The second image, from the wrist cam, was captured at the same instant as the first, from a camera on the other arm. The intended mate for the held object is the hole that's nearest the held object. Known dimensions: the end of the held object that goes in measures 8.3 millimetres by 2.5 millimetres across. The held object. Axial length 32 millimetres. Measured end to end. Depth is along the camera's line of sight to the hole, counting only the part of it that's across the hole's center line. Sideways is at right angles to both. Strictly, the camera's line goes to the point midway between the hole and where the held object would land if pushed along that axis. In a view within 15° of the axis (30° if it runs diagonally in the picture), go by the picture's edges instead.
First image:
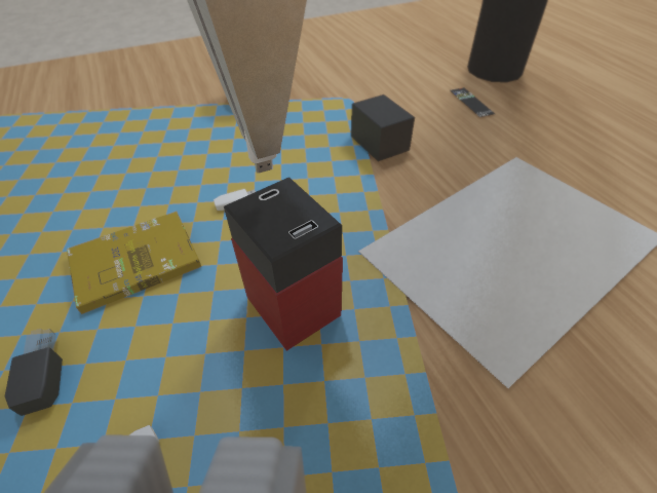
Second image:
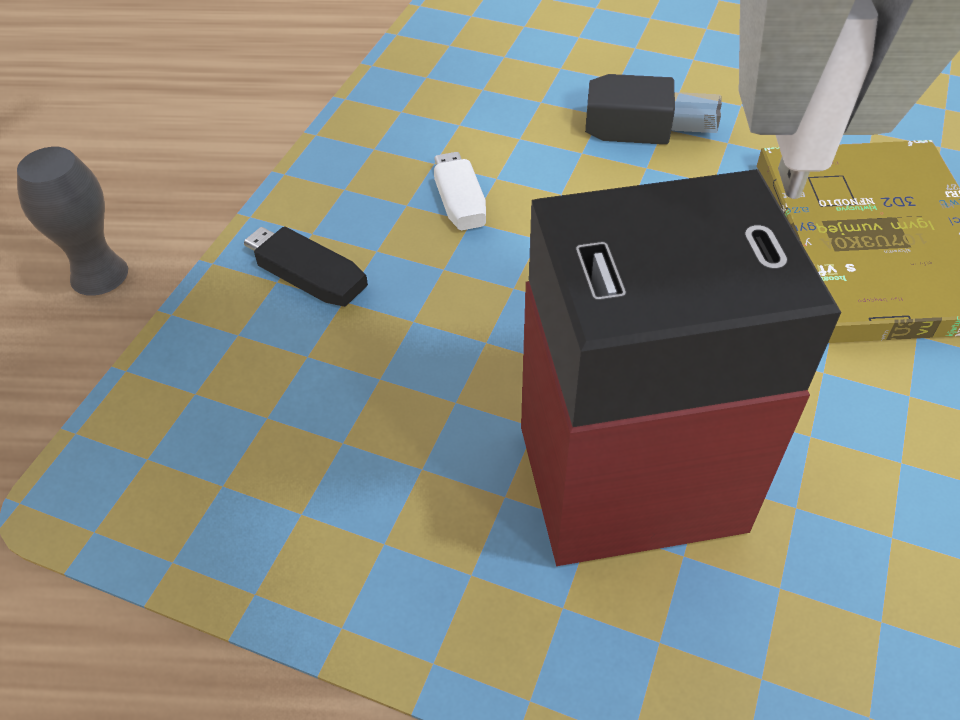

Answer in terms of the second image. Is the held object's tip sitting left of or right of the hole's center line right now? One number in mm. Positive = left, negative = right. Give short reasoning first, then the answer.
Tip at [789, 182], hole at [765, 246]
Gap along the axis ≈ 14.2 mm
Pushed straight in, it lands at [769, 245]
Its miss has a component of 3.1 px right
Scale that way ≈ 5.95 px/mm
Offset = 3.1 / 5.95 = 0.5 mm
So: -0.5
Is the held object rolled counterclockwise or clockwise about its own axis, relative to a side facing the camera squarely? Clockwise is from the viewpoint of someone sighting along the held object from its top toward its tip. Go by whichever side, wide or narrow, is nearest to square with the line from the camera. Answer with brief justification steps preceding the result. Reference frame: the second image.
Across its tip, its midline runs from [781, 182] to [796, 182]
Square to the camera, that would run from [781, 180] to [796, 184]
So it's rolled about 24° counterclockwise
So: Counterclockwise
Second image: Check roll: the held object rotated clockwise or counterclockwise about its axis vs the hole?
Clockwise
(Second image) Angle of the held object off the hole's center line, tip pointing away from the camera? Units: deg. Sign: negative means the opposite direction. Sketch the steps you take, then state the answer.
Tip at [789, 182]
20 mm back along its center line: [826, 76]
If it were straight, that would be at [822, 75]
The difference has a component of 0.9 px toward the camera
At about 3.91 px/mm, that's 0.9 / 3.91 = 0.2 mm
Its top leans asin(0.2 / 20) = 1° that way, so its tip points away from the camera
So: 1
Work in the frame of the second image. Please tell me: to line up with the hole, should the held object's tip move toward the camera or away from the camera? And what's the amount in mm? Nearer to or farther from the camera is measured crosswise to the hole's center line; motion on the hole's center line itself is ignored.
0.3 mm toward
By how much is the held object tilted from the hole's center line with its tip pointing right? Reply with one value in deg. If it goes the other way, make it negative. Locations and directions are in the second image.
-1
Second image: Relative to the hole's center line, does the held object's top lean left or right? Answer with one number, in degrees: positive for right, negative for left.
1
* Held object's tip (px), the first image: [264, 170]
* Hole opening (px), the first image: [269, 194]
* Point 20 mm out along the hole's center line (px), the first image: [263, 160]
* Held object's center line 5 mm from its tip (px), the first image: [263, 161]
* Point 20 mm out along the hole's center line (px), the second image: [794, 154]
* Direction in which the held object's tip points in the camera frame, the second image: [0.00, 0.62, 0.79]
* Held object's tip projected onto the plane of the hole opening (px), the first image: [268, 194]
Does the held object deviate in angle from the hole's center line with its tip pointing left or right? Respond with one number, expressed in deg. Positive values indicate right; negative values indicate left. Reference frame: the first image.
-1
